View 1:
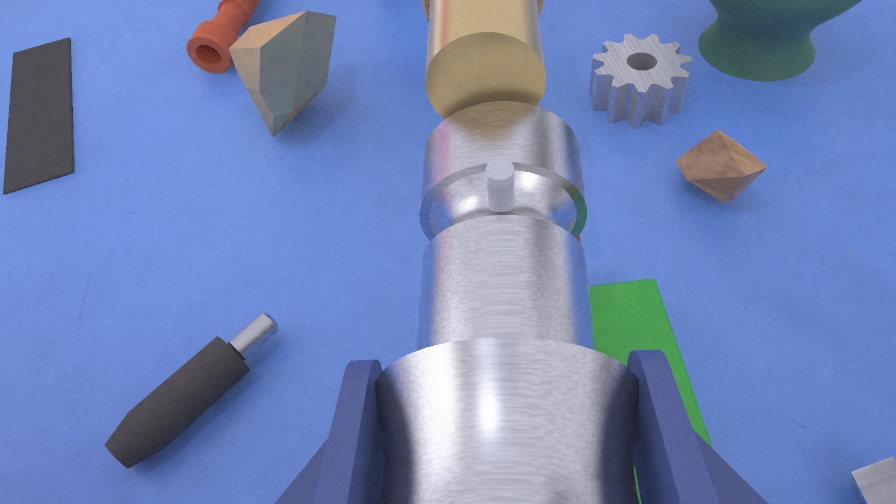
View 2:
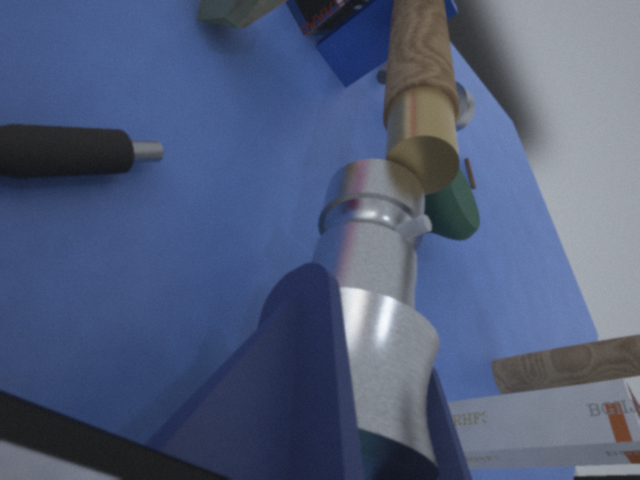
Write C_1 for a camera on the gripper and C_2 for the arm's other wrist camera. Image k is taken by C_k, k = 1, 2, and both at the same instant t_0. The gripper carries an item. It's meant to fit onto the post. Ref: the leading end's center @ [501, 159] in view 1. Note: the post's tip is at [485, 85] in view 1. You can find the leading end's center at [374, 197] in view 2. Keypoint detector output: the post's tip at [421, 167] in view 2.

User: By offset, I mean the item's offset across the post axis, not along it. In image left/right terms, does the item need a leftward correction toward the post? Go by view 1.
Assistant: Yes

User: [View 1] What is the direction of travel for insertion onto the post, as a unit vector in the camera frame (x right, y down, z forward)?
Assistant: [0.02, -0.79, 0.62]

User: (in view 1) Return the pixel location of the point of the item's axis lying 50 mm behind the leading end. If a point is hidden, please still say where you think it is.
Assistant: [505, 406]

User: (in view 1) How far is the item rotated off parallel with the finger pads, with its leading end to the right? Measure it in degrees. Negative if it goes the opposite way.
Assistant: 2

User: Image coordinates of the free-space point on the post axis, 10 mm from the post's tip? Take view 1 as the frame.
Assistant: [486, 123]

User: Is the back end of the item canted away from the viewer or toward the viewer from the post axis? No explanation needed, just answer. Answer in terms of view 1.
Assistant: Away

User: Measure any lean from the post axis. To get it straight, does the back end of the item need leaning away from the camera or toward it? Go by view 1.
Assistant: Toward the camera

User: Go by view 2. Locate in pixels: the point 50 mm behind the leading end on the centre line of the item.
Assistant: [351, 342]

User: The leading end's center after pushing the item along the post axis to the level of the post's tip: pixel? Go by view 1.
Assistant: [501, 156]

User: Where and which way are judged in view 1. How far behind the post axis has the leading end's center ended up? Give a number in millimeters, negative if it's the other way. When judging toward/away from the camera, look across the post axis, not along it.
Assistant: 17

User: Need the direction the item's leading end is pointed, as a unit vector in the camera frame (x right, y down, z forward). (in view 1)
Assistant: [0.03, -0.81, 0.58]

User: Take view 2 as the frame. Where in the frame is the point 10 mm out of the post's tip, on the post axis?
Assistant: [421, 190]

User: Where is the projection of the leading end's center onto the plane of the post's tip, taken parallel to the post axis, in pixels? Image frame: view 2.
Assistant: [375, 196]

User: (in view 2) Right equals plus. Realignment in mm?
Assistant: 13 mm

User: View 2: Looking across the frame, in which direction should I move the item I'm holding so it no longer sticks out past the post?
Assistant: To the right.

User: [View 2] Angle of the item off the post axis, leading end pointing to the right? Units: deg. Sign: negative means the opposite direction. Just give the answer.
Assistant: 3
